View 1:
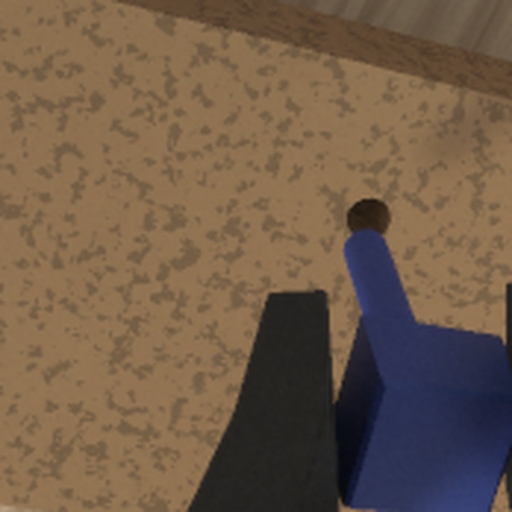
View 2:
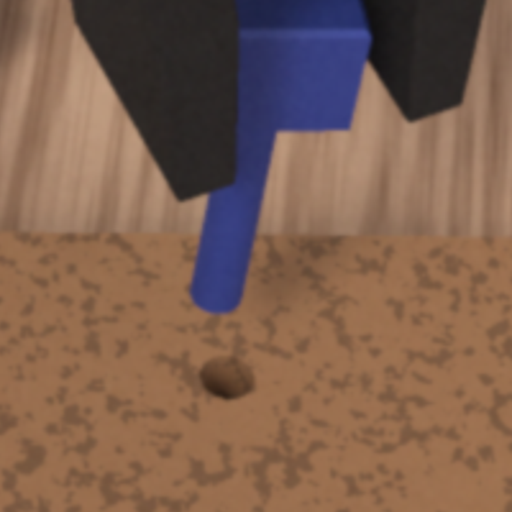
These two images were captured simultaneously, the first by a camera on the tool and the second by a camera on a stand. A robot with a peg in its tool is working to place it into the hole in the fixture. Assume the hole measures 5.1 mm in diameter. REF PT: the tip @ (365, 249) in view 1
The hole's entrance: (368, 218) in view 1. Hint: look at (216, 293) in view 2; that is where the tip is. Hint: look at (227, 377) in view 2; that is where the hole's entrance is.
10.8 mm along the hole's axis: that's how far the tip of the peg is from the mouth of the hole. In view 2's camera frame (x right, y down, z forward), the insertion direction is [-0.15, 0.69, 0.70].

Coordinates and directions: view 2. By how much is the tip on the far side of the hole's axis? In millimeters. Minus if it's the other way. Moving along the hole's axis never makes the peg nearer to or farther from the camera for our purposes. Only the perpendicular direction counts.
0.3
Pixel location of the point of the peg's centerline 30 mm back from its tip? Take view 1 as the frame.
(415, 396)
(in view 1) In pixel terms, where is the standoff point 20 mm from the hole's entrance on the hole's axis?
(398, 301)
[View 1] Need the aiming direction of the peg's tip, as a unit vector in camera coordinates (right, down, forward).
[-0.20, -0.50, 0.84]
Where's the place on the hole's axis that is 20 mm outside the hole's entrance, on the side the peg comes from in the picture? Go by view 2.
(257, 233)
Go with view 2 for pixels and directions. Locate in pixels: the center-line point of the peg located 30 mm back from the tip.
(263, 61)
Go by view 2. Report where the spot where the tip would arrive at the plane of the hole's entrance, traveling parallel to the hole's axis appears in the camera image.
(200, 369)
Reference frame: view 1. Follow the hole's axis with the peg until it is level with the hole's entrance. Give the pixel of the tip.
(350, 207)
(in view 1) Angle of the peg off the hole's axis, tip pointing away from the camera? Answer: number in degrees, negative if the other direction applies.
0.0
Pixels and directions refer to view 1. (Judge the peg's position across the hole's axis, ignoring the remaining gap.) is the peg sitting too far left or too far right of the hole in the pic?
too far left
